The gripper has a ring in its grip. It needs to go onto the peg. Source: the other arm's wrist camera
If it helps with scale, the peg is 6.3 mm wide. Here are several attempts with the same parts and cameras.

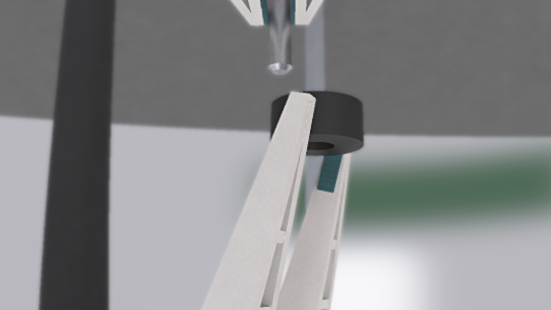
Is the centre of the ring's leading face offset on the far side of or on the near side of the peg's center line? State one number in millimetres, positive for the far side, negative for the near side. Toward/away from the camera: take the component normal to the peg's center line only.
-4.7

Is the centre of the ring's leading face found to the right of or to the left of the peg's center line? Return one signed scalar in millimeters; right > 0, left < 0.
8.8

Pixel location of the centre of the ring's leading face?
x=317, y=105

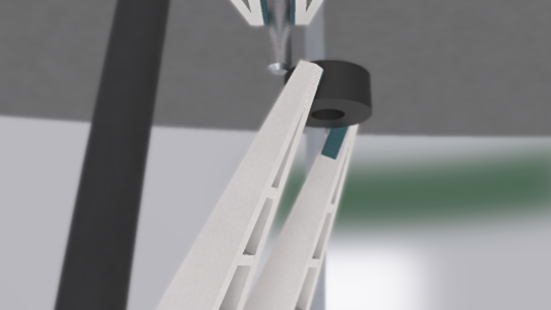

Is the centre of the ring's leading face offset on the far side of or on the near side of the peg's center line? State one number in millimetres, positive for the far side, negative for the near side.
0.5

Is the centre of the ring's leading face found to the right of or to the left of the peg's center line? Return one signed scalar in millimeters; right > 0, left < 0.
11.7

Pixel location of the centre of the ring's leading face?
x=327, y=77

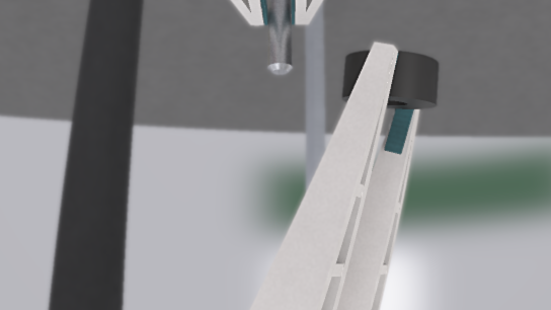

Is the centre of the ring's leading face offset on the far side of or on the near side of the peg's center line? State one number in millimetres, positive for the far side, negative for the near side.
-10.8

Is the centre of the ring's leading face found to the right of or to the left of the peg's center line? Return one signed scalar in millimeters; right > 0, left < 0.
26.7

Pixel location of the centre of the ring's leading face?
x=392, y=60

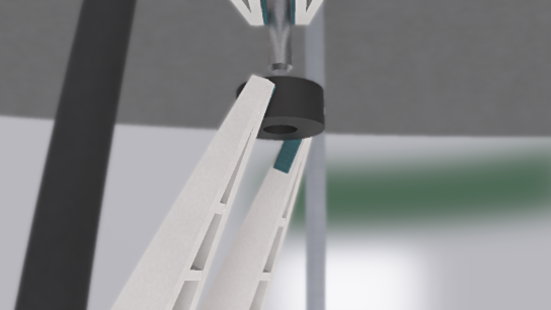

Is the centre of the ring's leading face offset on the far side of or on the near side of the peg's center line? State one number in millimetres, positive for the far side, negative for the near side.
0.0

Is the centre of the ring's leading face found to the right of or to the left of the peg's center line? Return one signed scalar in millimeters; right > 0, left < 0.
0.0

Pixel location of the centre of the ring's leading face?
x=280, y=91

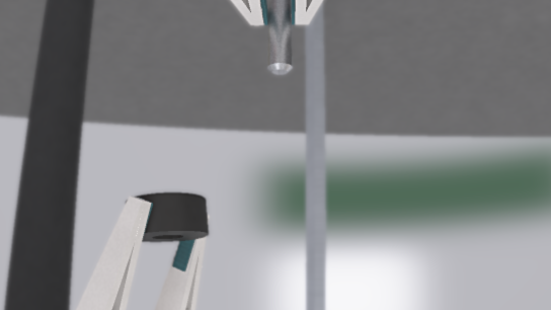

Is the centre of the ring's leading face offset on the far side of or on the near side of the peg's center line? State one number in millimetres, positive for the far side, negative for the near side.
18.6

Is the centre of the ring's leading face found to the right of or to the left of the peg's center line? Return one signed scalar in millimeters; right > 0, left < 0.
-28.3

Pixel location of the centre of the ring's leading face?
x=165, y=200

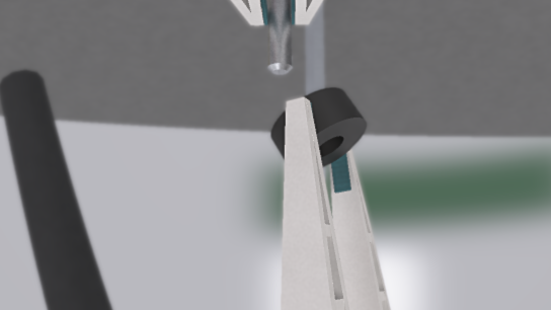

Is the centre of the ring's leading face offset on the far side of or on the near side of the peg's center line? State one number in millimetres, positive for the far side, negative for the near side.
2.3

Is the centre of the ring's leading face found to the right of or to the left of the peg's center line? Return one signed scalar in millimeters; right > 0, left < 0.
6.9

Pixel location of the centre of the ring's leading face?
x=308, y=116

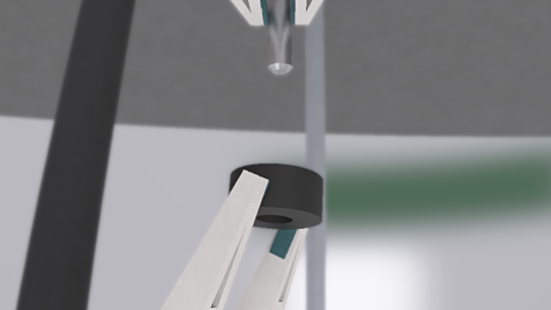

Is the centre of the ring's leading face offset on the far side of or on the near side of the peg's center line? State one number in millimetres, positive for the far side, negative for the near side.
-2.1

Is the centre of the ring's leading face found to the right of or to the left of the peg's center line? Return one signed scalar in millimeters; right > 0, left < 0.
-0.9

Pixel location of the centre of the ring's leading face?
x=276, y=178

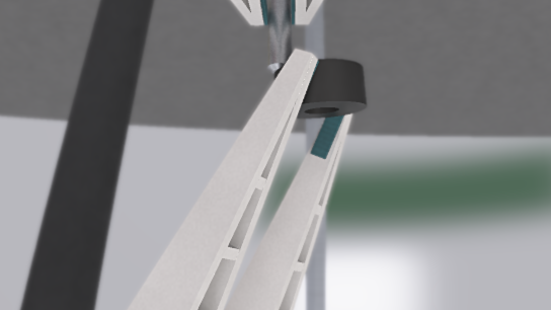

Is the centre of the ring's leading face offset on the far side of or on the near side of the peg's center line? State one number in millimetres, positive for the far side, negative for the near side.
-4.4

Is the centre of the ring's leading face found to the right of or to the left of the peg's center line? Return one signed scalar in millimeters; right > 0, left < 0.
9.4

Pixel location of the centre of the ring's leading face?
x=318, y=70
